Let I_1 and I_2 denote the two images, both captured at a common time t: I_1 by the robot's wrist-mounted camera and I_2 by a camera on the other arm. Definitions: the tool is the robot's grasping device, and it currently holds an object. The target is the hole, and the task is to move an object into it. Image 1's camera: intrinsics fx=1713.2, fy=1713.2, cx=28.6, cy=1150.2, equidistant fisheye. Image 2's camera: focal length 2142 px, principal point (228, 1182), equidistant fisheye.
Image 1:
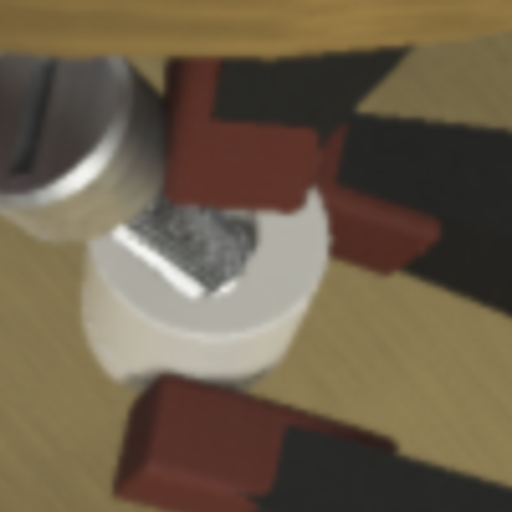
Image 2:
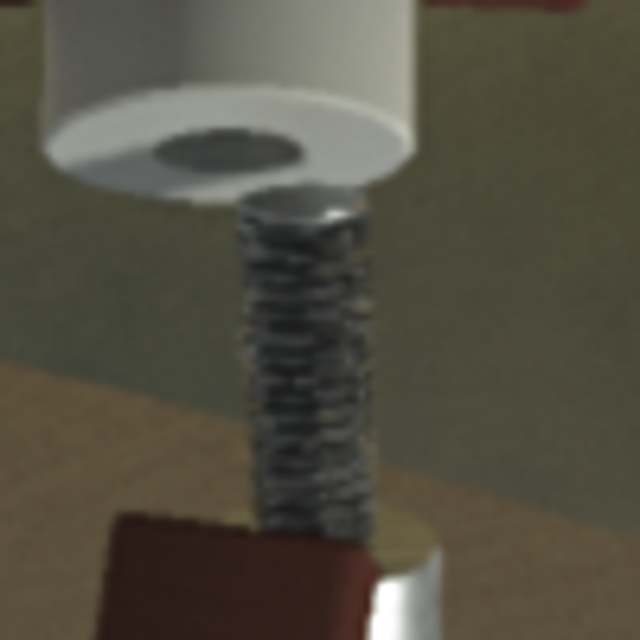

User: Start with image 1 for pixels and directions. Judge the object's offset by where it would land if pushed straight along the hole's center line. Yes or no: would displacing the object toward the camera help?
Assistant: No

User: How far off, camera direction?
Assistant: 4 mm too close to the camera.

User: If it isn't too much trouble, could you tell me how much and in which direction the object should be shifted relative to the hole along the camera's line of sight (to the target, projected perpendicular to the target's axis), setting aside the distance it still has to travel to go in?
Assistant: 4 mm away from the camera

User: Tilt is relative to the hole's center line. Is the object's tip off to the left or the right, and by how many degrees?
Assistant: The right, 30°

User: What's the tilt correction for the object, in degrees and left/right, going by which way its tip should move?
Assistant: 30° left

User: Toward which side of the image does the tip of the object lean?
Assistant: Right
